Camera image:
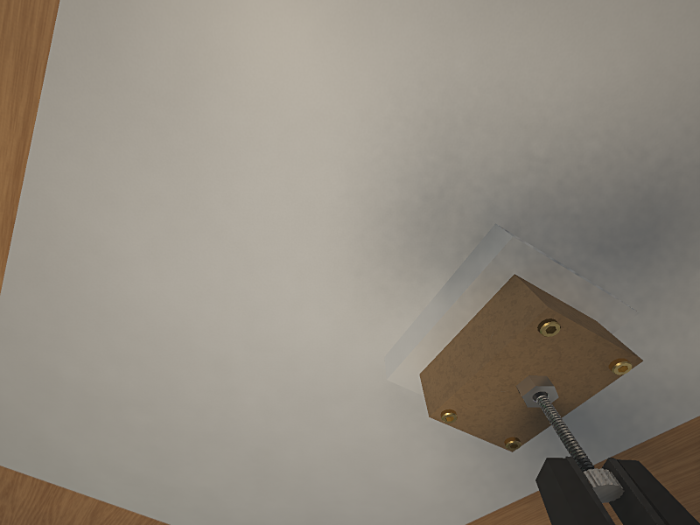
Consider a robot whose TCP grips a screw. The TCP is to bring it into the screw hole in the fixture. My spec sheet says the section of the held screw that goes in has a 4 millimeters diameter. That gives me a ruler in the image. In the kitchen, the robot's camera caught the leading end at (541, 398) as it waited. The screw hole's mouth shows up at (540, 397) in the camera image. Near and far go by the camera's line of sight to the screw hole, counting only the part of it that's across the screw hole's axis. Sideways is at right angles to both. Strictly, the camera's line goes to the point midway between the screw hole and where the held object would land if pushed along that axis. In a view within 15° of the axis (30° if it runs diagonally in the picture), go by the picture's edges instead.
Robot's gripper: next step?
It's lined up and straight, so slide it straight in.
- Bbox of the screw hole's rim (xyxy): [532, 392, 548, 401]
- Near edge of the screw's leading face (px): (539, 395)
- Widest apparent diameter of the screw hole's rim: 16 px
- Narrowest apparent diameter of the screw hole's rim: 9 px
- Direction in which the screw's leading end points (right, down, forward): [0.04, -0.44, 0.89]
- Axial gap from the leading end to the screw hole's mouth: 1 mm
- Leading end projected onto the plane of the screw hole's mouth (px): (540, 397)
